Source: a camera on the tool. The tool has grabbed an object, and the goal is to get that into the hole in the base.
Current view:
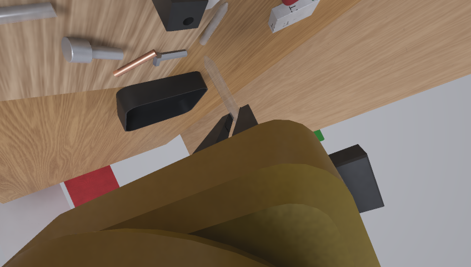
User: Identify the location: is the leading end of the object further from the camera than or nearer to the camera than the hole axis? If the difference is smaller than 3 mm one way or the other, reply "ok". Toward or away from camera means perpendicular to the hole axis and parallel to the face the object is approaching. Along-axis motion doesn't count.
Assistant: ok
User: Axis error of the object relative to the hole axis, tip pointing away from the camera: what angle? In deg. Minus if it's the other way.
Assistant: -2
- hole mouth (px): x=188, y=21
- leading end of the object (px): x=205, y=56
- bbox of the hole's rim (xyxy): [183, 17, 193, 25]
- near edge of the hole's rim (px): x=187, y=18
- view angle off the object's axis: 68 deg
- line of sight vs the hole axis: 58 deg
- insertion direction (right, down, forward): [-0.43, -0.90, 0.03]
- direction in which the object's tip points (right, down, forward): [-0.47, -0.88, 0.00]
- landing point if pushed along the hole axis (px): x=188, y=21
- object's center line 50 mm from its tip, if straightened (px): x=230, y=109
